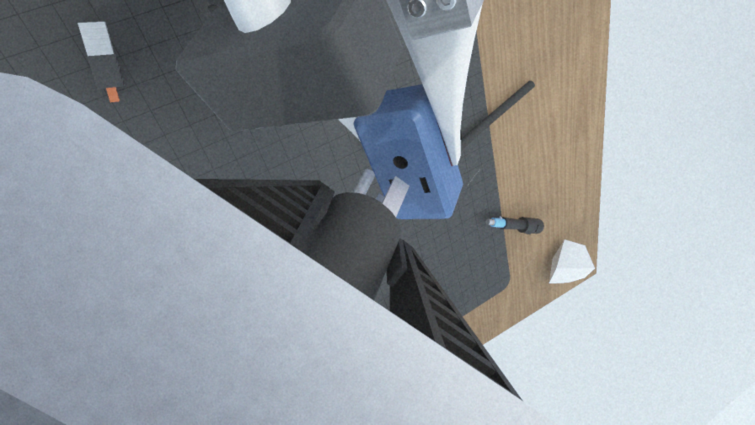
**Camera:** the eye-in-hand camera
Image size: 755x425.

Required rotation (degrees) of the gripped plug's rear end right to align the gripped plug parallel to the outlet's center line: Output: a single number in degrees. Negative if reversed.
-2
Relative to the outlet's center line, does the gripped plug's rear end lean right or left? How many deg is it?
right, 2 deg
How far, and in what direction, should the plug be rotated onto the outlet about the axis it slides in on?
38 degrees clockwise
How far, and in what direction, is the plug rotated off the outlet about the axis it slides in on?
38 degrees counterclockwise
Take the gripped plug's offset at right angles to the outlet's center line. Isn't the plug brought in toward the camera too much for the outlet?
No
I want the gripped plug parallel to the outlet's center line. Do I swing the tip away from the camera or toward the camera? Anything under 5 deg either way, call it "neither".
neither
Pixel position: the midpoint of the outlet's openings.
[405, 175]
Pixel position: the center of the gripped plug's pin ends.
[382, 182]
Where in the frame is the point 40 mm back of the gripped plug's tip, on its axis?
[341, 264]
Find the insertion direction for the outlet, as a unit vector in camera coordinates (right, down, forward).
[0.35, -0.67, 0.66]
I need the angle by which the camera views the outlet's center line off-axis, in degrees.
43 deg
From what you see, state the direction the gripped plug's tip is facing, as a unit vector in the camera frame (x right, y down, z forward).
[0.33, -0.70, 0.64]
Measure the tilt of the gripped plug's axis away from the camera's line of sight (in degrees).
47 deg
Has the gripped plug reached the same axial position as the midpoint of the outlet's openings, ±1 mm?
no
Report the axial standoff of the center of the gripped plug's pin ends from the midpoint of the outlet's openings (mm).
3.4 mm
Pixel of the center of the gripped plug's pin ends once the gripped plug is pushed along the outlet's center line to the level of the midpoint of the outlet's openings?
[385, 176]
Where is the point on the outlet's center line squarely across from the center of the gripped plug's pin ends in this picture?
[402, 180]
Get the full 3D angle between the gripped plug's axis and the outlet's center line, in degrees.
2 deg
